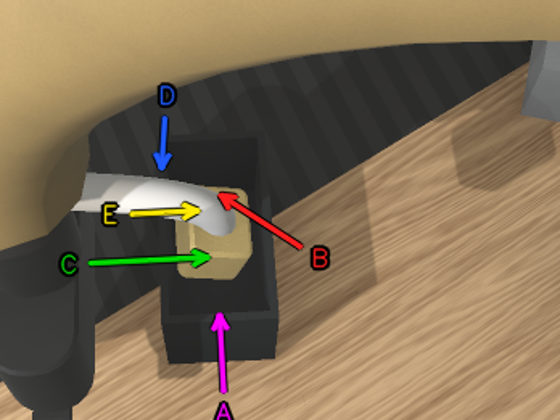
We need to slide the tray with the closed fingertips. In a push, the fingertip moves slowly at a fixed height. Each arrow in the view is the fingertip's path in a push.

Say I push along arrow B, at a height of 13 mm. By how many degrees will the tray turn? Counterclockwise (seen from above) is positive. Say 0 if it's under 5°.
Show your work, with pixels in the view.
The push goes from [300, 246] to [221, 195].
In the view, it goes mostly left.
The center of mass is at [216, 252]. Projected to the push's height, it's at [216, 262].
The push's line passes above the center of mass.
Pushing left, above the center of mass, turns it counterclockwise.
Answer: 30
